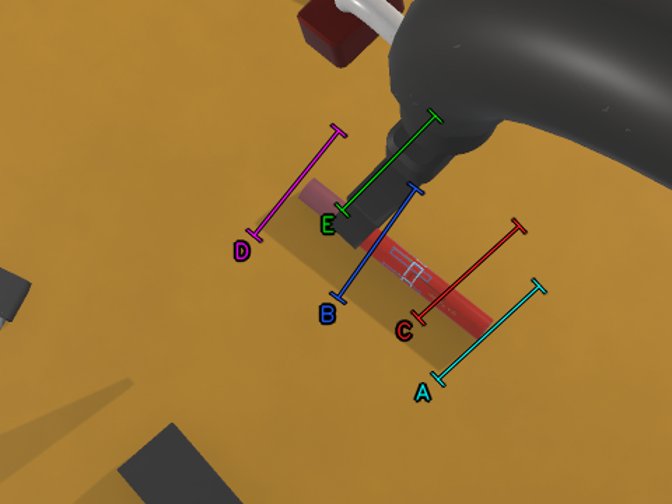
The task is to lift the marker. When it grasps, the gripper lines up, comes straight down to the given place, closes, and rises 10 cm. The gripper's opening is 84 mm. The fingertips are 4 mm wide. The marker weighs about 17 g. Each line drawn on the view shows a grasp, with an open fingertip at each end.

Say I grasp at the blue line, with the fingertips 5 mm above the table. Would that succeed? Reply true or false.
true
